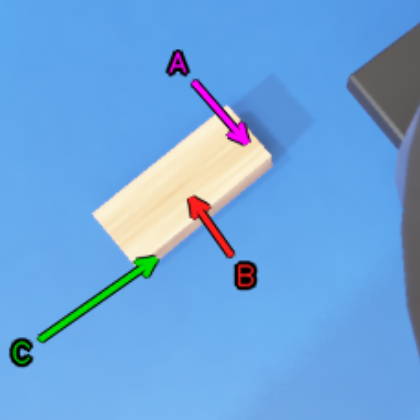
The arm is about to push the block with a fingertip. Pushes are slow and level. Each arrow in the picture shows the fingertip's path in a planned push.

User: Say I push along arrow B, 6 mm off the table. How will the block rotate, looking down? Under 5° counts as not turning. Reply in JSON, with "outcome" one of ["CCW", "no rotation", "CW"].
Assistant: {"outcome": "no rotation"}
